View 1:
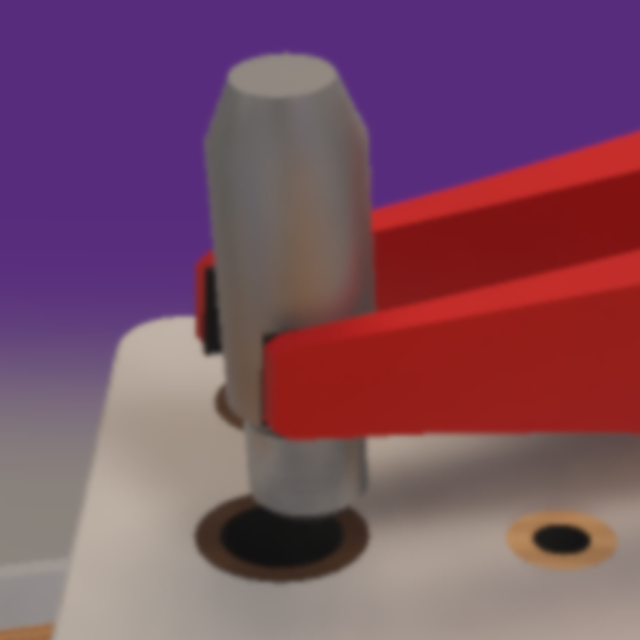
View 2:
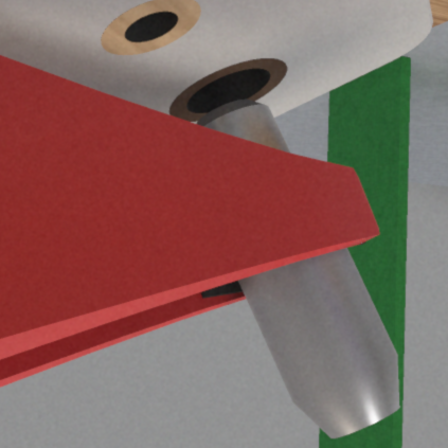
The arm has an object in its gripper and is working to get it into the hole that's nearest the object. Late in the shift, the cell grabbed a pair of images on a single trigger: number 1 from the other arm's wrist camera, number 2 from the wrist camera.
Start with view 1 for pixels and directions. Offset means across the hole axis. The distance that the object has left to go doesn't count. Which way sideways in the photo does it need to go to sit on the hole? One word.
left
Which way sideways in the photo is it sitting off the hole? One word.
right
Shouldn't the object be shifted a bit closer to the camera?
Yes
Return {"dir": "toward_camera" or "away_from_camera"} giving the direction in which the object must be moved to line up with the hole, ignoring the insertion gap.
{"dir": "toward_camera"}
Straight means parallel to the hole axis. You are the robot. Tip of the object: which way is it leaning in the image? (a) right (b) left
a
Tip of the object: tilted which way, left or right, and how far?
3° to the right
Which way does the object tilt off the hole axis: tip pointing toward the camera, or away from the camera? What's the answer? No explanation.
Away
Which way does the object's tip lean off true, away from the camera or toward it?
Away
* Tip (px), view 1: (309, 497)
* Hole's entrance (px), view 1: (282, 535)
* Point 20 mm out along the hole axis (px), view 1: (279, 382)
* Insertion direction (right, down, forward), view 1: [-0.03, 0.83, 0.56]
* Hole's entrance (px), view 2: (228, 91)
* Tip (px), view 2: (223, 114)
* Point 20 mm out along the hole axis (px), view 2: (275, 204)
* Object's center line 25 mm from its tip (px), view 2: (290, 260)
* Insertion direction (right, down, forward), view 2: [-0.37, -0.91, 0.17]
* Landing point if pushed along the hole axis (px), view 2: (213, 90)
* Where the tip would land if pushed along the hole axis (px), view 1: (310, 528)
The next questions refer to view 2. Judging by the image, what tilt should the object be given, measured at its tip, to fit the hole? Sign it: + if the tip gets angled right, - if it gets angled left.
2°
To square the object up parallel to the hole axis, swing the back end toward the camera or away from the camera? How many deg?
Toward, 2°
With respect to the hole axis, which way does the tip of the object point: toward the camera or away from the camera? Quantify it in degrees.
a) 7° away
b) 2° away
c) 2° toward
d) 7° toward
c
